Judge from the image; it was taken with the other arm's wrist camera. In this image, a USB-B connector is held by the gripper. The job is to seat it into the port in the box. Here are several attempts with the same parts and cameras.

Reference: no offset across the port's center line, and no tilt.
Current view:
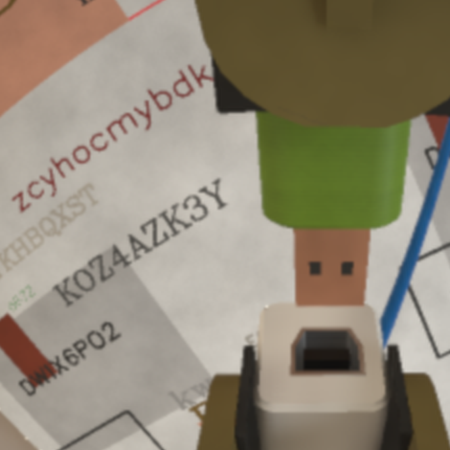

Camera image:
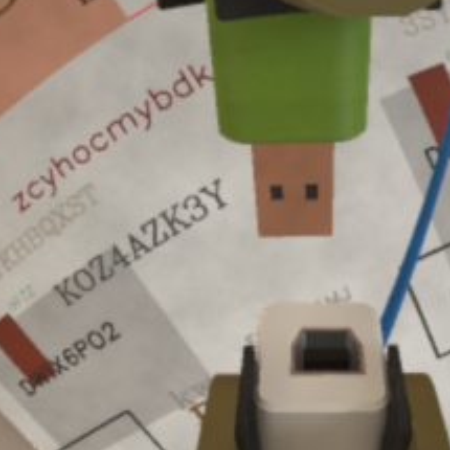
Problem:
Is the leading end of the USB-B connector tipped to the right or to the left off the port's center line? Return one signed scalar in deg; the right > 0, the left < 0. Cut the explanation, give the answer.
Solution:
0
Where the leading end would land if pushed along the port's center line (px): [298, 341]
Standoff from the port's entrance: 19.4 mm

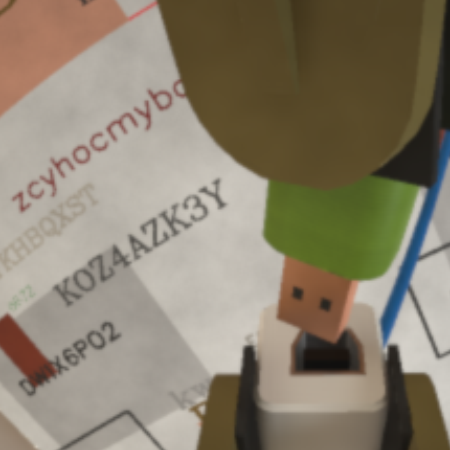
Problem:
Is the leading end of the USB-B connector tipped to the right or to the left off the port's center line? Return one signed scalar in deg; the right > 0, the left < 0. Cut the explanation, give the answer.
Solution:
-8
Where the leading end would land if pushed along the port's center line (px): [316, 350]
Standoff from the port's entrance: 6.5 mm

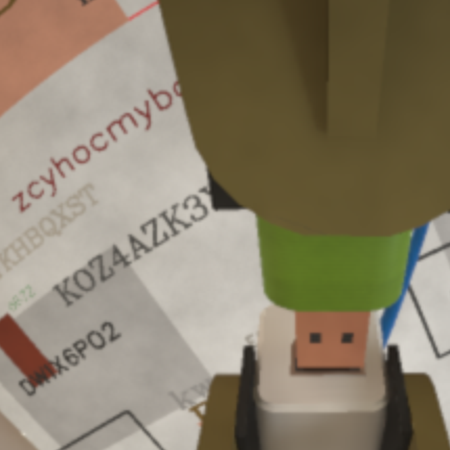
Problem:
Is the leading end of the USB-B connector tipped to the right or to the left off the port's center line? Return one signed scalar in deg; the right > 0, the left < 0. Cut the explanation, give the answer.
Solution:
0
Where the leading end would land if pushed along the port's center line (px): [328, 371]
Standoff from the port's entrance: 4.9 mm

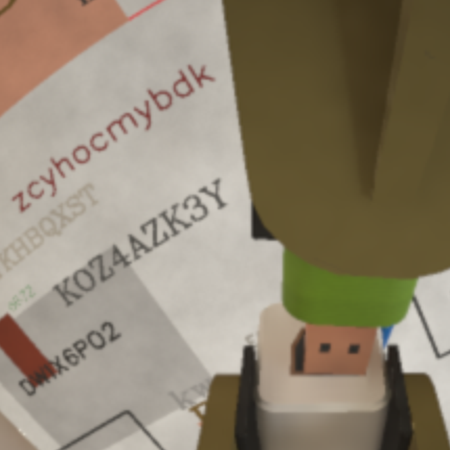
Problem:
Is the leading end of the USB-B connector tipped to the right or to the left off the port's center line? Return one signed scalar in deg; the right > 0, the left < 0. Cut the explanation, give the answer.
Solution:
-4
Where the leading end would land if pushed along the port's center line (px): [333, 357]
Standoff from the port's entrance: 0.8 mm

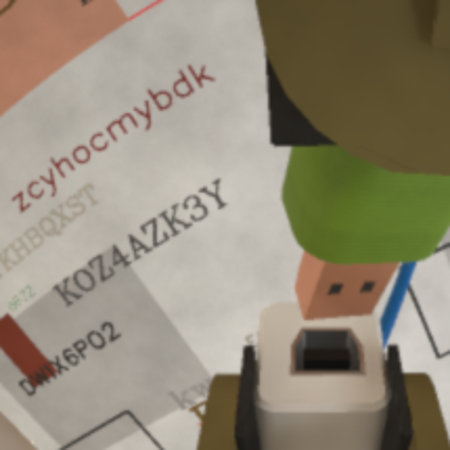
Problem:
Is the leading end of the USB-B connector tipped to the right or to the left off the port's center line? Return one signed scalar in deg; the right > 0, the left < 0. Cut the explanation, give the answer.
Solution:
-13
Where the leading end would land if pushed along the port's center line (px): [326, 370]
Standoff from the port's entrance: 13.2 mm

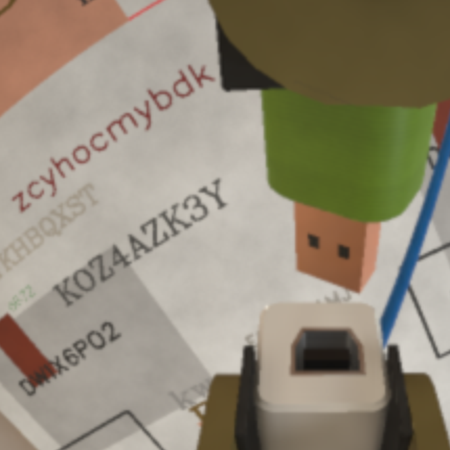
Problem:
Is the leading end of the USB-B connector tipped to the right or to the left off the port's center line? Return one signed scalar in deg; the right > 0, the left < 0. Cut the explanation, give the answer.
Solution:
-1
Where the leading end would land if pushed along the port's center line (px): [337, 350]
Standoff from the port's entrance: 14.5 mm

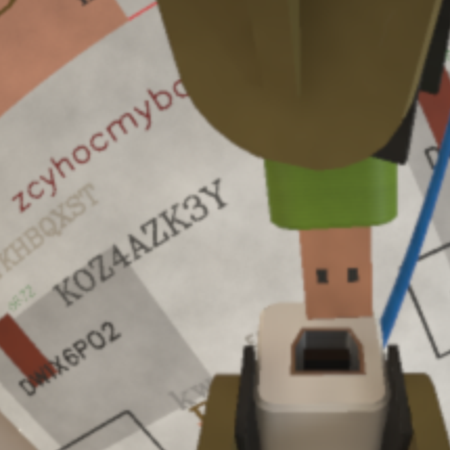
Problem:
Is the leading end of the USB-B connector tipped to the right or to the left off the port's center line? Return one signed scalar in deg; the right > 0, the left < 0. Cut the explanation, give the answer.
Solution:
5
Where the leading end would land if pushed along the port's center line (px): [337, 349]
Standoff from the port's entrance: 7.8 mm
